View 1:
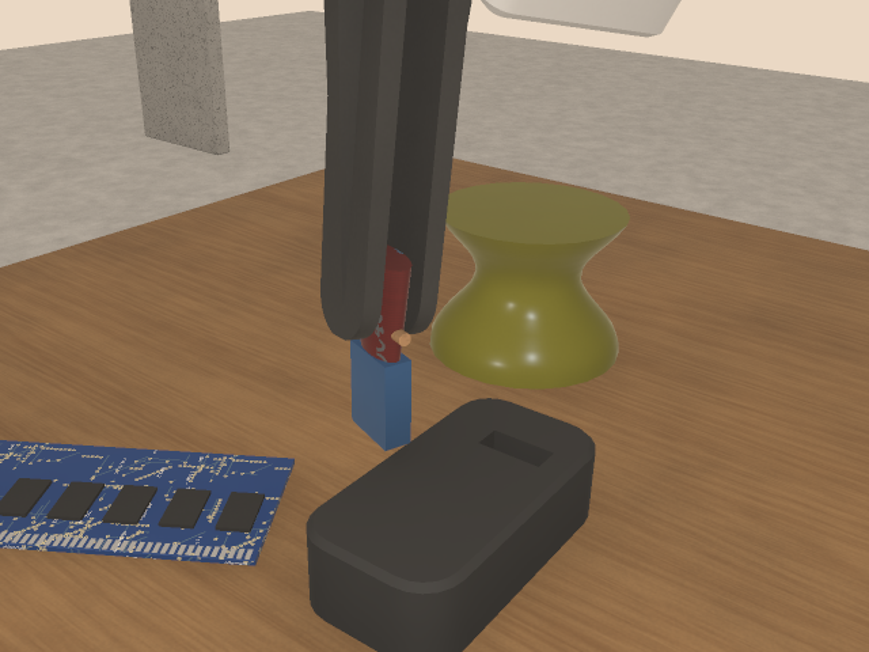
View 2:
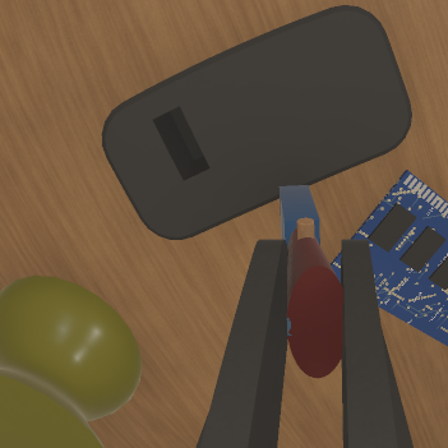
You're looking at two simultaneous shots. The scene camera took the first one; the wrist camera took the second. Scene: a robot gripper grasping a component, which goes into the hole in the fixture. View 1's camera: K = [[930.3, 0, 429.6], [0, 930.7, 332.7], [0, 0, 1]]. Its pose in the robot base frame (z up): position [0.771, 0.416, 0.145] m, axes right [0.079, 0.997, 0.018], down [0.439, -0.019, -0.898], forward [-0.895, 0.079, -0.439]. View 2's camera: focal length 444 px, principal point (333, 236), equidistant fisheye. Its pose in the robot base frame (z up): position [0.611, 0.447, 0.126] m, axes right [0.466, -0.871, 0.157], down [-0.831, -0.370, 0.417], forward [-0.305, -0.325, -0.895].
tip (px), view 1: (380, 432)
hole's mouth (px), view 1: (515, 448)
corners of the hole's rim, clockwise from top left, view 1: (478, 442), (494, 430), (554, 453), (538, 467)
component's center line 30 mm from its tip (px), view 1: (380, 320)
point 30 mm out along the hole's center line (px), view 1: (523, 337)
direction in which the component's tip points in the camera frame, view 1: [-0.02, 0.90, 0.44]
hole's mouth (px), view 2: (181, 144)
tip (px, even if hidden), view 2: (294, 216)
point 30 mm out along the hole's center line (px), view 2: (154, 182)
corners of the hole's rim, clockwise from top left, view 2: (152, 119), (179, 105), (210, 168), (183, 180)
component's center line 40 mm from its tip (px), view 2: (313, 305)
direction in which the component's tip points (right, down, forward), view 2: [-0.16, -0.42, 0.90]
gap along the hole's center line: 2.7 mm
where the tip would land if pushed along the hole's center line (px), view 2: (293, 212)
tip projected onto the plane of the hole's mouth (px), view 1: (380, 441)

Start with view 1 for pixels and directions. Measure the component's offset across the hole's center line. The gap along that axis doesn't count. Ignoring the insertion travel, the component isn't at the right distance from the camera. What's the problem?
It's too far from the camera.

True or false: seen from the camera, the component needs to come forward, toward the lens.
True

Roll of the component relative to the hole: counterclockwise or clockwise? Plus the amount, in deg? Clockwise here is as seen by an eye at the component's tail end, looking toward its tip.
clockwise, 21°

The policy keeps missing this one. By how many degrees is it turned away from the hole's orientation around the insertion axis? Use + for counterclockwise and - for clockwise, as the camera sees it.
-21°
